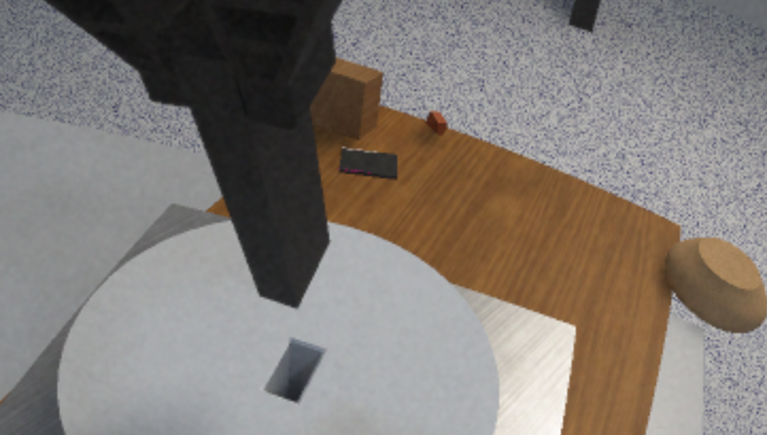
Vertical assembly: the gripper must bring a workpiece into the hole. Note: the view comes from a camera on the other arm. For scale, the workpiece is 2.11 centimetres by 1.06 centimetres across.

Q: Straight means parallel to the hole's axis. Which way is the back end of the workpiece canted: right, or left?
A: It's canted left.
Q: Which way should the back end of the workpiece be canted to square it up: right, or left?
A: It should be canted right.
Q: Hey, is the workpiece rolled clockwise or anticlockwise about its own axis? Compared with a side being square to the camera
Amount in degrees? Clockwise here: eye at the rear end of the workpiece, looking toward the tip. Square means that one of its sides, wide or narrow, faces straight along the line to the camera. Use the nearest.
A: 36° clockwise
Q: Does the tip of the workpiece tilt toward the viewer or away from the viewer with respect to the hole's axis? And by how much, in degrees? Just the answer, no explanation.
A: 18° away
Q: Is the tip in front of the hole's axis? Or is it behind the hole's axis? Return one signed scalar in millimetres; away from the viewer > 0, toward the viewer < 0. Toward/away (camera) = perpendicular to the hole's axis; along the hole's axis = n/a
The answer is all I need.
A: 0
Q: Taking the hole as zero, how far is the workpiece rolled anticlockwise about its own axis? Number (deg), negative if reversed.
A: -2
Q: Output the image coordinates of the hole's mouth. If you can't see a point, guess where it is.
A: (293, 369)
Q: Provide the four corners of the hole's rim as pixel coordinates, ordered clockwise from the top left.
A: (290, 339), (323, 350), (297, 401), (263, 388)
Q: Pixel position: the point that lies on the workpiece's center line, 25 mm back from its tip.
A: (281, 212)
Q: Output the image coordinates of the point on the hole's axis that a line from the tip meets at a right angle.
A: (299, 269)
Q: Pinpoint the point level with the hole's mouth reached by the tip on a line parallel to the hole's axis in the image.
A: (290, 368)
